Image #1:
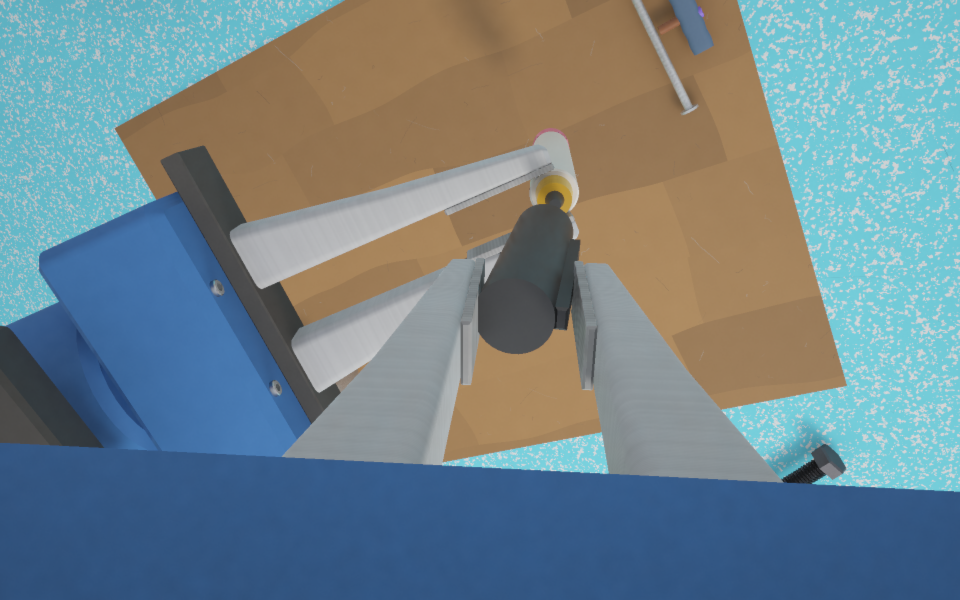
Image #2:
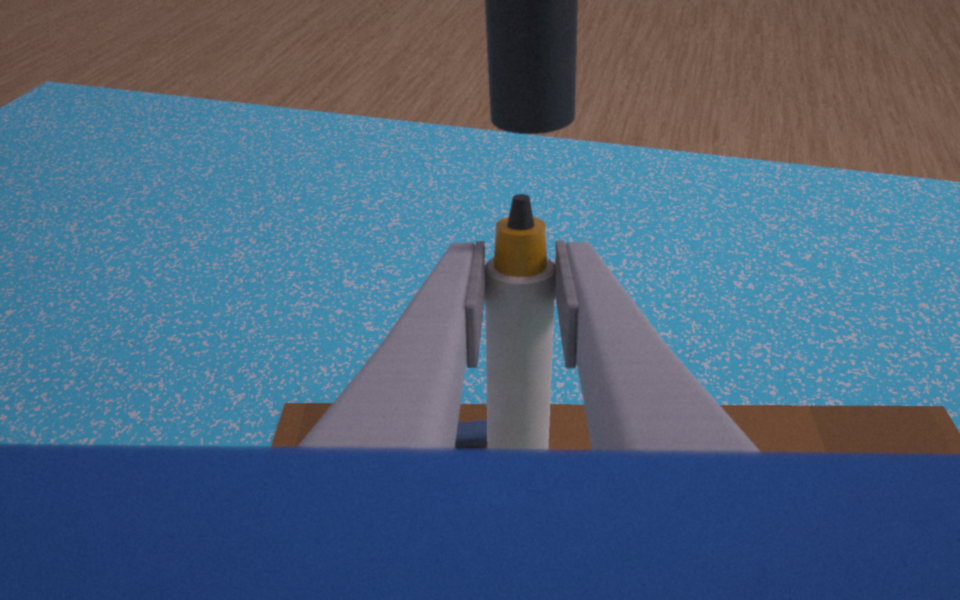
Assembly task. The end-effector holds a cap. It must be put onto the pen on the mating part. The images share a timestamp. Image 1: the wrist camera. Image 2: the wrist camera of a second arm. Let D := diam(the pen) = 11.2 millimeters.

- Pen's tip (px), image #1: (554, 205)
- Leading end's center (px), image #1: (544, 232)
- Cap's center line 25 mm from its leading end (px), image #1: (533, 262)
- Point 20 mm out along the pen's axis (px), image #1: (556, 223)
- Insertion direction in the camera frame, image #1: [0.08, -0.37, 0.93]
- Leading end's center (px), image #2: (532, 119)
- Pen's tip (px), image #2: (521, 197)
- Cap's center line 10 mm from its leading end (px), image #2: (531, 62)
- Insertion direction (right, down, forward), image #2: [0.02, 0.87, 0.49]
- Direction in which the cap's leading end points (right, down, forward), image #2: [0.06, 0.82, 0.57]
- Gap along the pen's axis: 16 mm
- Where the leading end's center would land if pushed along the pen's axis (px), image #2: (530, 204)
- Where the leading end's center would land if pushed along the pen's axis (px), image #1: (544, 216)
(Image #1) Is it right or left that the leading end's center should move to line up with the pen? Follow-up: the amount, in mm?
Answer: 3 mm right
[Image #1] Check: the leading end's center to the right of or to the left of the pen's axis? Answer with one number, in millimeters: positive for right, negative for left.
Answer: -3
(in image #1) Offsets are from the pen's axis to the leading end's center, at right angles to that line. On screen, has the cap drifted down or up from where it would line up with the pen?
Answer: Down
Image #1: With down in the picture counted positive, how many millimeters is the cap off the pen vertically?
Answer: 3 mm
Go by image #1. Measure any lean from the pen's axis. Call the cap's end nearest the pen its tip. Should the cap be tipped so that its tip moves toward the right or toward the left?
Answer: Its tip should move toward the left.
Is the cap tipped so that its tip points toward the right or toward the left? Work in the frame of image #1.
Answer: Its tip points toward the right.
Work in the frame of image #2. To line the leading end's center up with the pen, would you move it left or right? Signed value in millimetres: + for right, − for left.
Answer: -2
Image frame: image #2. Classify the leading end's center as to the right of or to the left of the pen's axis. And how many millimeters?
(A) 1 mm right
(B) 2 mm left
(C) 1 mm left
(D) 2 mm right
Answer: D
